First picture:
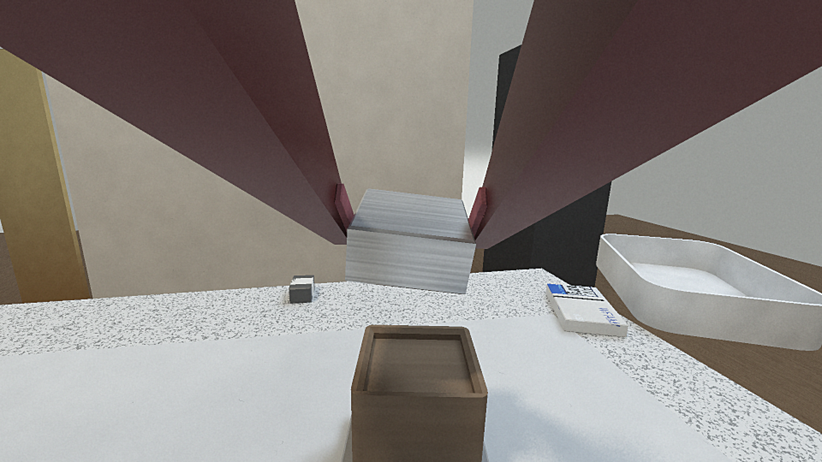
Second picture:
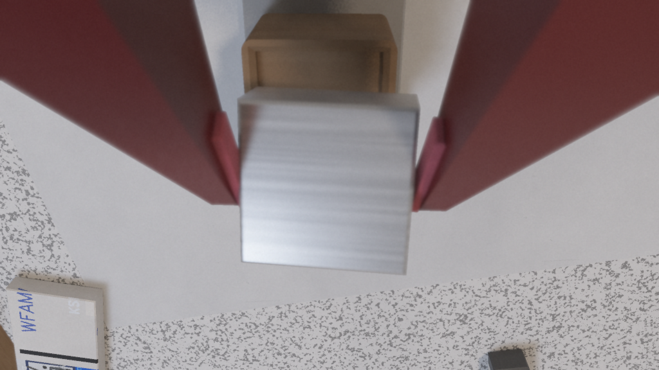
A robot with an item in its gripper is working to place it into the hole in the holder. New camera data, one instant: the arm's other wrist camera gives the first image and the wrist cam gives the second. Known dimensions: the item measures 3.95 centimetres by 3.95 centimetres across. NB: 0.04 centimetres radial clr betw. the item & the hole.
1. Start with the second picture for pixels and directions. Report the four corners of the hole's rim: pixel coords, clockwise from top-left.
x=254, y=52, x=384, y=53, x=378, y=169, x=262, y=168
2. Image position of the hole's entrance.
x=319, y=114
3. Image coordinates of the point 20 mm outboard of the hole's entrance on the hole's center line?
x=317, y=138
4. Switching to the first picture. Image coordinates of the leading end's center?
x=407, y=260
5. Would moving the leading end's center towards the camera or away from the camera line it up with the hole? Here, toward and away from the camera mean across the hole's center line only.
away
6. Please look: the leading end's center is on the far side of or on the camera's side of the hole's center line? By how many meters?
0.002 m to the camera's side
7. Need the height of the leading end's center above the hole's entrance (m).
0.042
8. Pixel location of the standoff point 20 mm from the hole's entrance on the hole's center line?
x=419, y=310
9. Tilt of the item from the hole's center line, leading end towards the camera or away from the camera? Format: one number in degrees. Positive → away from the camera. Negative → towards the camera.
10
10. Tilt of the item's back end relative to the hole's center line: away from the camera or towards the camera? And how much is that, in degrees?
10° towards
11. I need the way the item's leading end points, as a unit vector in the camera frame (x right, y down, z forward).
[-0.11, 0.91, 0.41]
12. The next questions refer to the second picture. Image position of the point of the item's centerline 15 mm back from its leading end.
x=326, y=184
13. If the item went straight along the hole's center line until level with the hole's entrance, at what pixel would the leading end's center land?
x=335, y=109
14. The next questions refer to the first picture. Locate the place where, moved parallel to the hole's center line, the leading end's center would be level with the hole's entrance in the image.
x=405, y=357
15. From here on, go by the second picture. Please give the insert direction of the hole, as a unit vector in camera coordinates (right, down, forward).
[0.02, -0.47, 0.88]
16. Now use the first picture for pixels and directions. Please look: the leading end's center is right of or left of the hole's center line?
left
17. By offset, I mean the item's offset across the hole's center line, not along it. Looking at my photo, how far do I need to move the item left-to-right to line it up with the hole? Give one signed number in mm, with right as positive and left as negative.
+5 mm
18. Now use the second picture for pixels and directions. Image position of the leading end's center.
x=333, y=166
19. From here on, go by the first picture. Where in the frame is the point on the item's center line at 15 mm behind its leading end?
x=412, y=224
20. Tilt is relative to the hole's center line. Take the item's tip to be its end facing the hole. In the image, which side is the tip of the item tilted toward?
Left
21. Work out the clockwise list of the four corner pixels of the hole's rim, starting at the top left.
x=374, y=329, x=460, y=330, x=475, y=389, x=362, y=387
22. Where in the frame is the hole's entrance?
x=418, y=355
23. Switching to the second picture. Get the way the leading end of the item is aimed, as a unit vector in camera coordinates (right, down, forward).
[0.11, -0.31, 0.94]
